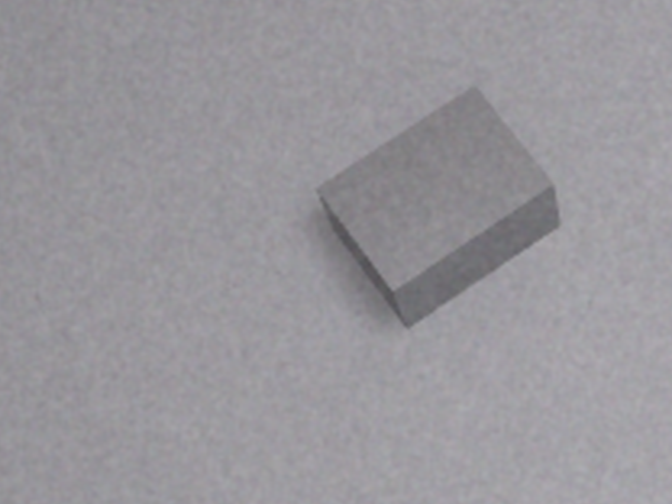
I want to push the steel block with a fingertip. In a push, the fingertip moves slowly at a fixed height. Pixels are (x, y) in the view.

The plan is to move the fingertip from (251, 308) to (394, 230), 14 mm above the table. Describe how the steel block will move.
It slides along with almost no turn.
